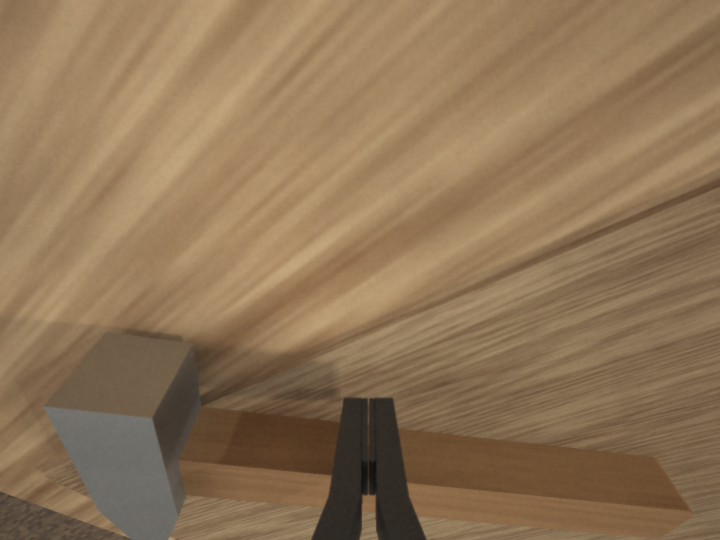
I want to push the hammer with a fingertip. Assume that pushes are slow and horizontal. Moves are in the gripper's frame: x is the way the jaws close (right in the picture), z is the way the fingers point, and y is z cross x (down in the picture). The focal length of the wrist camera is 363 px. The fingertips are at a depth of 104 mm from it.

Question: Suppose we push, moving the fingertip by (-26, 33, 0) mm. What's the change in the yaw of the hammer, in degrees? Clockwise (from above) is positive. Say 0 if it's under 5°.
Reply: 29
